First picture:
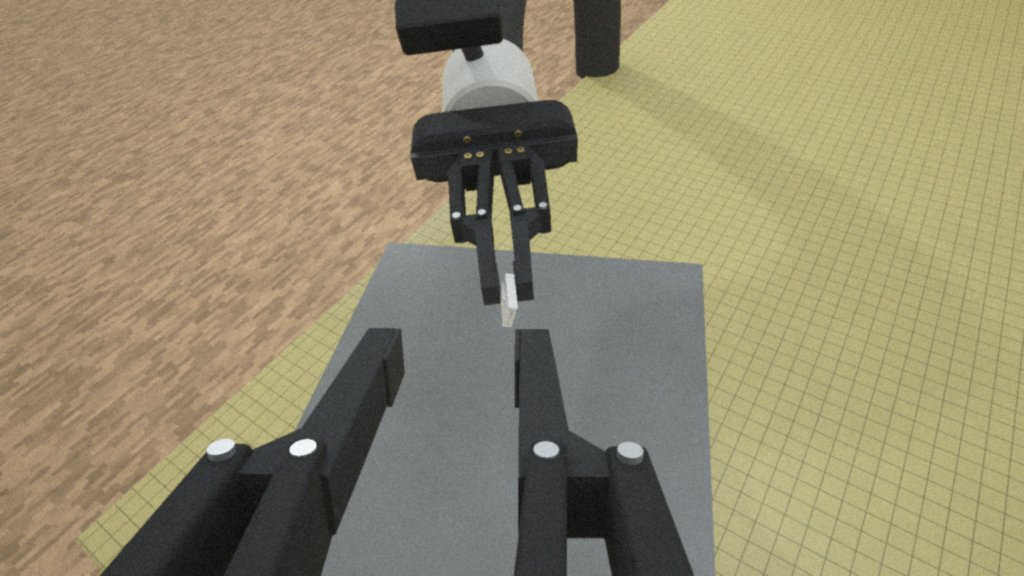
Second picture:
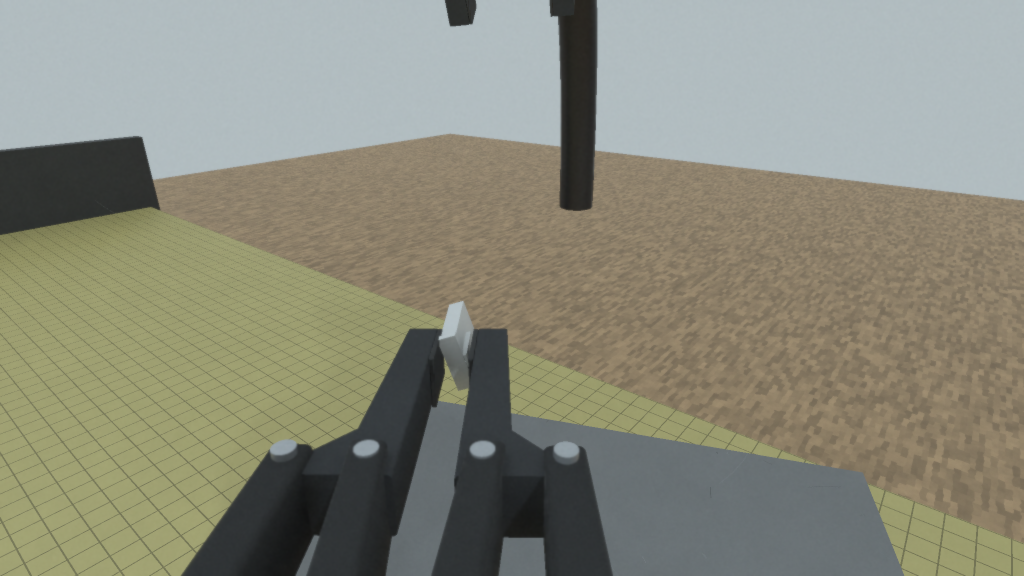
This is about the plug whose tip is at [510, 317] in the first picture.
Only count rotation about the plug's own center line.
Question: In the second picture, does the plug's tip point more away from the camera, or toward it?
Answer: away
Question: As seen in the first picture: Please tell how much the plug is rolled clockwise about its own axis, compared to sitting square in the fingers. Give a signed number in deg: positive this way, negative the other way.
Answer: 17.4
